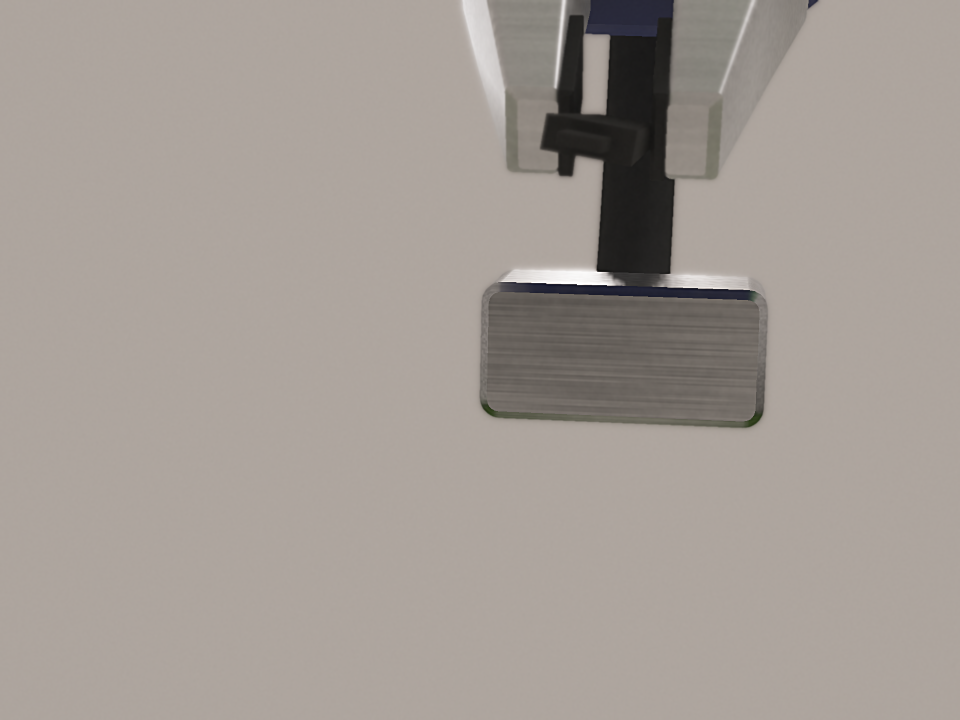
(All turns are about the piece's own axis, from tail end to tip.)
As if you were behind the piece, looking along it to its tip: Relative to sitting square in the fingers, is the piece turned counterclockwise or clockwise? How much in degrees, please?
Counterclockwise, 8 degrees
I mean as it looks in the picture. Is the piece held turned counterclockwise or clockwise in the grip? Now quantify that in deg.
Clockwise, 8 degrees
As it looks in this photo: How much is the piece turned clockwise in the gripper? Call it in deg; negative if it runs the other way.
8
